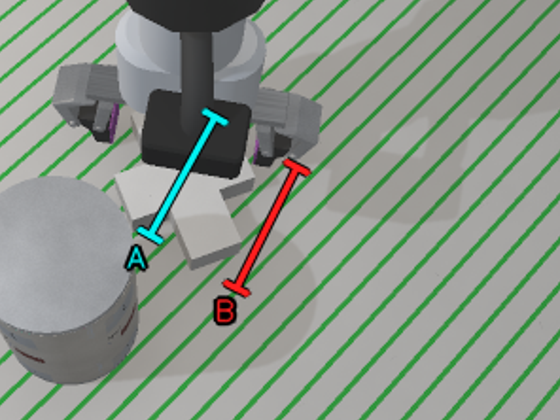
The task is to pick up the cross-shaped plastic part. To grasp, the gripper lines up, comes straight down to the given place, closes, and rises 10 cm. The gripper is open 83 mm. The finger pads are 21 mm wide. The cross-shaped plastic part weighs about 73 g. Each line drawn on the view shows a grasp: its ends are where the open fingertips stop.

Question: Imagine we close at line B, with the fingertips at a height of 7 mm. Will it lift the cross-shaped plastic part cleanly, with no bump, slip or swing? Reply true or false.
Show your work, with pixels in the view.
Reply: Open fingertips: (236, 288) and (296, 167)
Way in: clear.
The fingers overlap it by 13 mm from their tips.
They only catch its edge, so the first finger pushes it aside.
Answer: false
